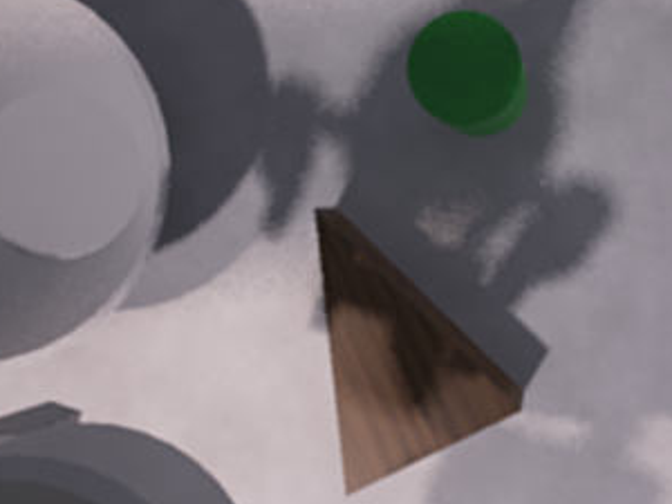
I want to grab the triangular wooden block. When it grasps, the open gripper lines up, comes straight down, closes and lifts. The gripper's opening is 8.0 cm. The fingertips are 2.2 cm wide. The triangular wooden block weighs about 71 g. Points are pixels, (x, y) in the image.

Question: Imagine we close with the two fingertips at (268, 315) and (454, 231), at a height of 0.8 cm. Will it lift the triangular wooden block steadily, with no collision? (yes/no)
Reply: yes
